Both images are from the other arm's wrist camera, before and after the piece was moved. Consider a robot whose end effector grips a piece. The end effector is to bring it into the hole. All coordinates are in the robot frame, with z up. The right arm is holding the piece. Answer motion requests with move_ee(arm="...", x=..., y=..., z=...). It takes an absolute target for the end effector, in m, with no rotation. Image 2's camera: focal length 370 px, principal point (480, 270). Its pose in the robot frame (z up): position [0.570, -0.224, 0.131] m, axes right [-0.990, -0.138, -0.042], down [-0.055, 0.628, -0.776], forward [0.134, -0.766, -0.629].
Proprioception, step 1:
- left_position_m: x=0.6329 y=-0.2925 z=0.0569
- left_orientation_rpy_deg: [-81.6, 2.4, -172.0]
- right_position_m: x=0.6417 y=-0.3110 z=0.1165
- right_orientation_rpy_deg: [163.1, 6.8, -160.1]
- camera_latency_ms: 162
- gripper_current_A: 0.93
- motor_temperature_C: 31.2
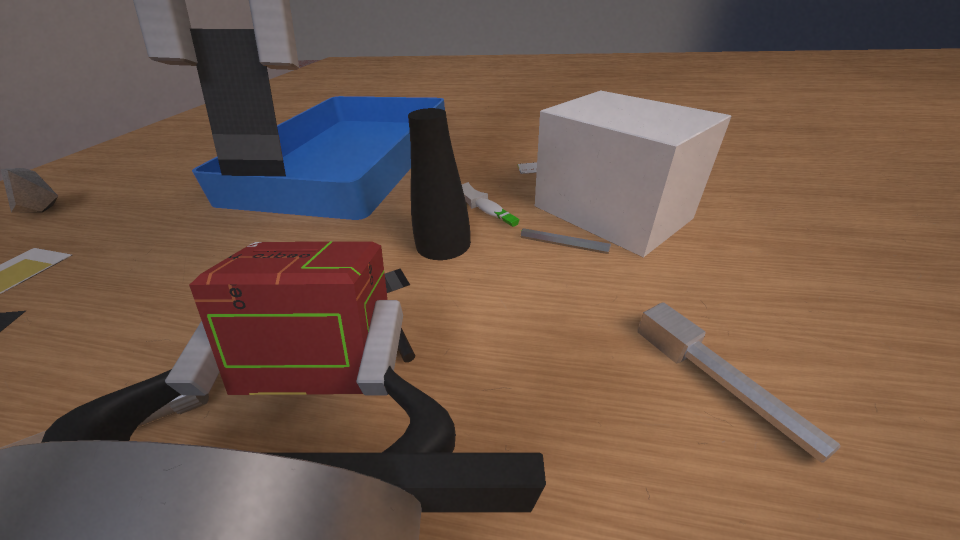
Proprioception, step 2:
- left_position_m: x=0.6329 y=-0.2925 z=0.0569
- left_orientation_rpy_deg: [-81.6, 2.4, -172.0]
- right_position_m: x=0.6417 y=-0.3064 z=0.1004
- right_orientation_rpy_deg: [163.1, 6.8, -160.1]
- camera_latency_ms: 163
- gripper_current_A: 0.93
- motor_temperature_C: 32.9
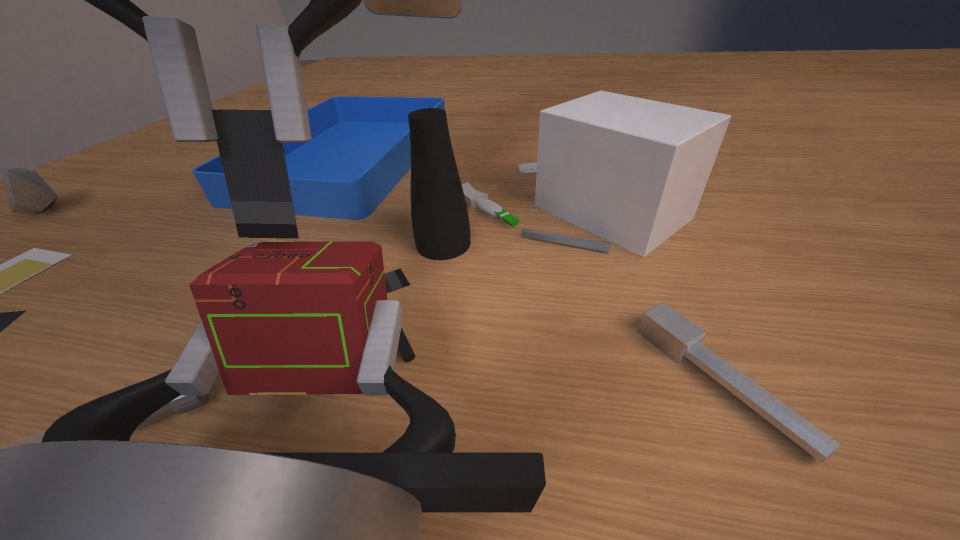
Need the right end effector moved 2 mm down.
move_ee(arm="right", x=0.6417, y=-0.3064, z=0.0984)
